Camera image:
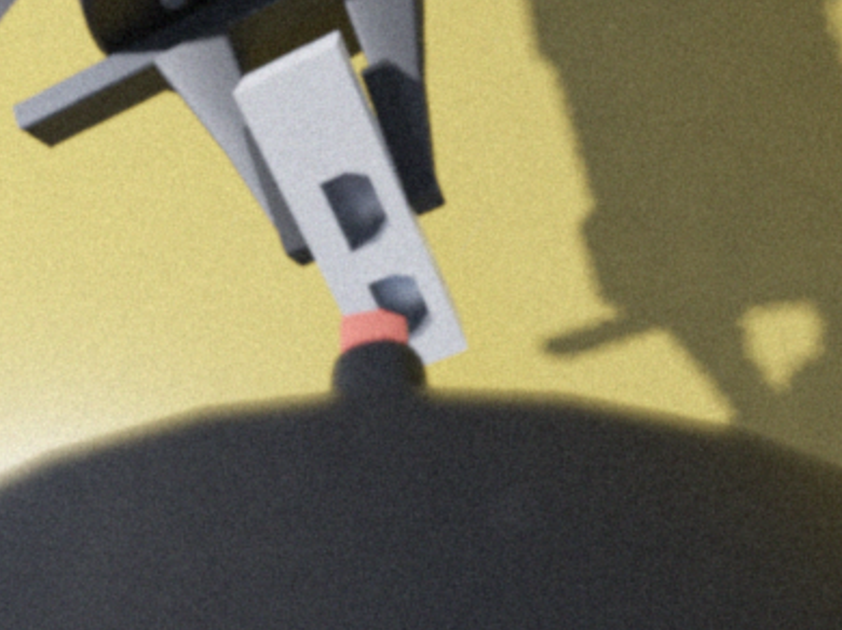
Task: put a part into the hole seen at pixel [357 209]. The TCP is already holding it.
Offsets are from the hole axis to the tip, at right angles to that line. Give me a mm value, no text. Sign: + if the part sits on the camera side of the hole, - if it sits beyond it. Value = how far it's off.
-6.2
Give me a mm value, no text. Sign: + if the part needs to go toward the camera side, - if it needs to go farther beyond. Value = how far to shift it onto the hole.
6.2
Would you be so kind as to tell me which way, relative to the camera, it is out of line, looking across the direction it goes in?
Away from the camera
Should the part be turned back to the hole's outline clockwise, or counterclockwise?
counterclockwise
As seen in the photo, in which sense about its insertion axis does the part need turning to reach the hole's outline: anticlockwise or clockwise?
anticlockwise
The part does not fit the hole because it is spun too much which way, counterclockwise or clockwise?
clockwise
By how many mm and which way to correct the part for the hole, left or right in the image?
3.4 mm left
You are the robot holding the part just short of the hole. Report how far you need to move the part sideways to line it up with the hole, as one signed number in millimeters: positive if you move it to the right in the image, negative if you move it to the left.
-3.4 mm
